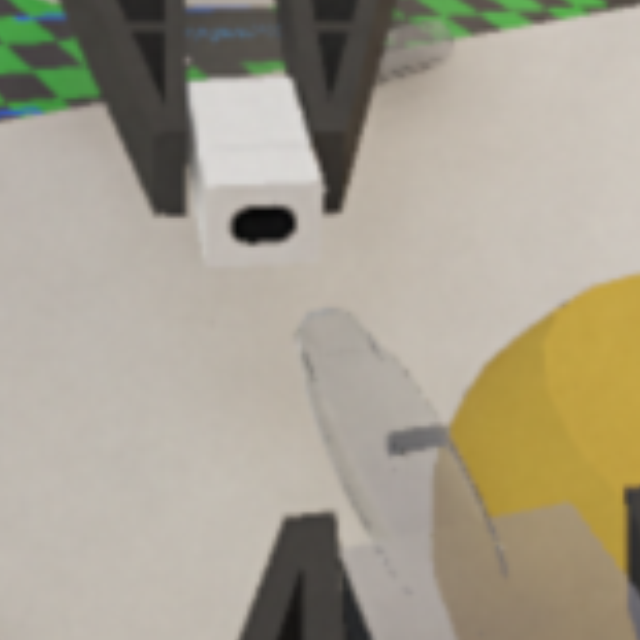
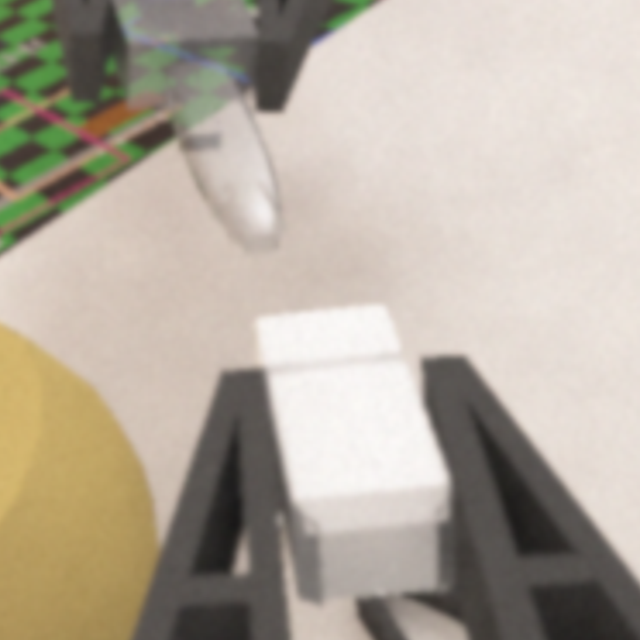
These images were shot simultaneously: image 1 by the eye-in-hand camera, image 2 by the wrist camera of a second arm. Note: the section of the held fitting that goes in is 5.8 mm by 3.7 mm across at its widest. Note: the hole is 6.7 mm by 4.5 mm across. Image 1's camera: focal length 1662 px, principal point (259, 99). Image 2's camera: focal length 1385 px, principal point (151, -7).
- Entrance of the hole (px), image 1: (263, 224)
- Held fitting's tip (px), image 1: (322, 320)
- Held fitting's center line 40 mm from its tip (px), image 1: (478, 618)
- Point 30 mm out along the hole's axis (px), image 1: (307, 419)
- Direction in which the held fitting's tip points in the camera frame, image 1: [-0.21, -0.35, 0.91]
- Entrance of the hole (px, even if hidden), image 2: (322, 357)
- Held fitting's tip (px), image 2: (261, 243)
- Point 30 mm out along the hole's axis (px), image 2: (275, 192)
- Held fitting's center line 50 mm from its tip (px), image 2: (174, 22)
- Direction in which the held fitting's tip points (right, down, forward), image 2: [0.15, 0.41, -0.90]
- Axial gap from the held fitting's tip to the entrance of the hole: 17.9 mm
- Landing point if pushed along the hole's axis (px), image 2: (287, 350)
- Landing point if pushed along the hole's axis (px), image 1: (294, 213)

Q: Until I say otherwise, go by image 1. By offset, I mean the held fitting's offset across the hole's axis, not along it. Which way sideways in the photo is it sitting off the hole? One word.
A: right

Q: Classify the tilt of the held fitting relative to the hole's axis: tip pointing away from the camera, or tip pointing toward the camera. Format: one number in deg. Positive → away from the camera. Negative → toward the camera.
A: 4

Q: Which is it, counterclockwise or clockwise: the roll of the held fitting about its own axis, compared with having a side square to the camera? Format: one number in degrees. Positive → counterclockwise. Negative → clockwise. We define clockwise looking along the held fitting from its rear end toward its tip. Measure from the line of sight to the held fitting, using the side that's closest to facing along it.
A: -20

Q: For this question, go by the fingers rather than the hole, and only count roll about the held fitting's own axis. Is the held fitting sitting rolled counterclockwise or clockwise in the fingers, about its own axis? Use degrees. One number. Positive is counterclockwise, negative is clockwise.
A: -1

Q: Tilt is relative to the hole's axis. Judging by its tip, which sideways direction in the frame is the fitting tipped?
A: Left

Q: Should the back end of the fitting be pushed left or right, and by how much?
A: Left, 7°
